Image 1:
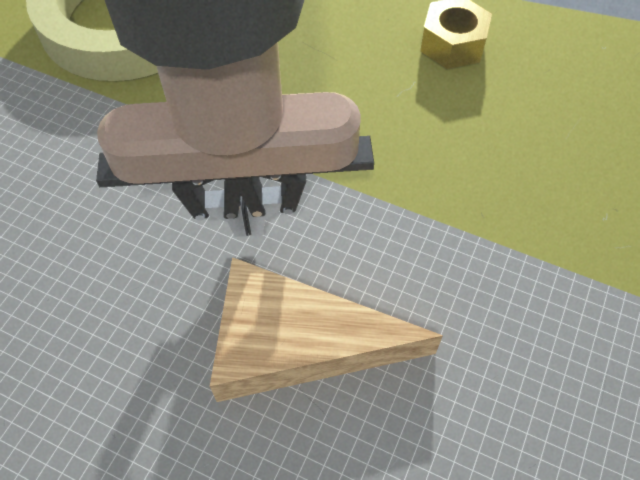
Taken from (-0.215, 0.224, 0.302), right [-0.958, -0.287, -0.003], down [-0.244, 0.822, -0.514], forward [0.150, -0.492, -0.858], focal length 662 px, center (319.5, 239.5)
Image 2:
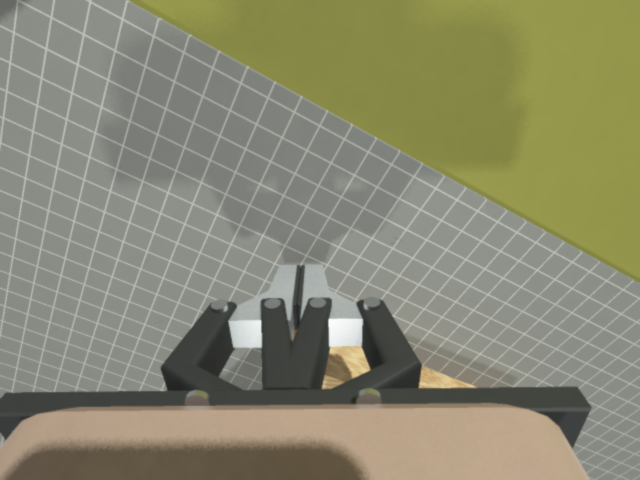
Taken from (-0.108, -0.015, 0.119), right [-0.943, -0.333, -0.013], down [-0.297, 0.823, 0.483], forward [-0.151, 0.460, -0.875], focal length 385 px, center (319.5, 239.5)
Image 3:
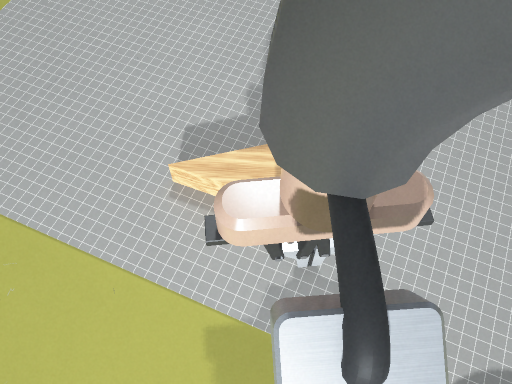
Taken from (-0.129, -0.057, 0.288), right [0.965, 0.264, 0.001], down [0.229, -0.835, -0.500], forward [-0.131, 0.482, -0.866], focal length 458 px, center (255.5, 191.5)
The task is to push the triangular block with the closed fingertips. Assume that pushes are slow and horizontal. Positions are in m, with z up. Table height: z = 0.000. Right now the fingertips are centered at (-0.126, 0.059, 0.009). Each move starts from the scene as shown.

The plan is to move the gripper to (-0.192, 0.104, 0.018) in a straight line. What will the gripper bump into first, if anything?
The triangular block

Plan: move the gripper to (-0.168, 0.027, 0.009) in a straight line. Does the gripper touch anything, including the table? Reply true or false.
false

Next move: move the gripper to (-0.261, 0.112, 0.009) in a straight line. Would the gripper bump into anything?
Yes
